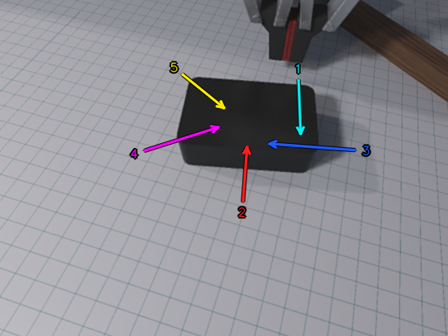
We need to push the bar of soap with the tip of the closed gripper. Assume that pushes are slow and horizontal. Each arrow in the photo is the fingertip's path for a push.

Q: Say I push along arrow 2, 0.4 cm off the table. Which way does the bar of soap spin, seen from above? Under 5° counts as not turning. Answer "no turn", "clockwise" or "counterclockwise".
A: no turn
